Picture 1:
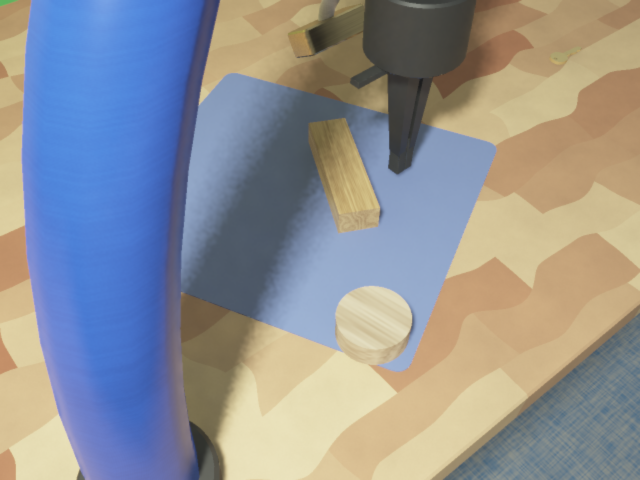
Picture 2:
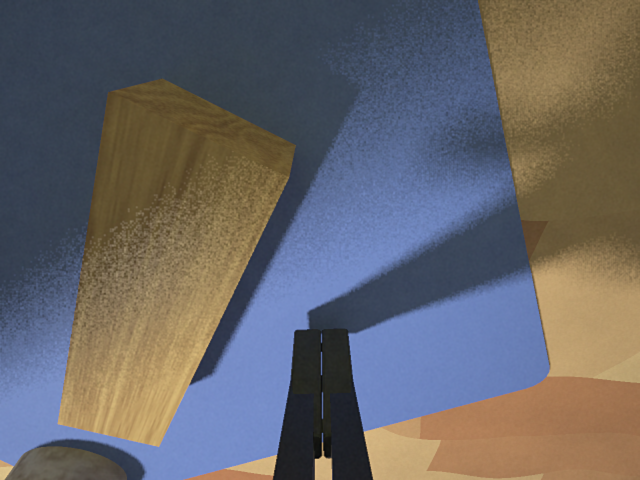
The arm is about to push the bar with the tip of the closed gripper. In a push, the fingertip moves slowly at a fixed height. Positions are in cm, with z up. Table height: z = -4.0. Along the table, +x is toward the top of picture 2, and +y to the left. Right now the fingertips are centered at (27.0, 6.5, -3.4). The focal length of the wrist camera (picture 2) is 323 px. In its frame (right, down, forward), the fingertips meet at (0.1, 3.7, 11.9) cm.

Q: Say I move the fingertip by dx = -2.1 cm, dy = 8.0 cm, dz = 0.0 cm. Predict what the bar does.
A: It slides, and turns clockwise by about 25° (seen from above).

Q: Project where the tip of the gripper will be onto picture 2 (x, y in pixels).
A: (121, 378)

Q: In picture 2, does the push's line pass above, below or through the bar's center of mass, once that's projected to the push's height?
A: Below it
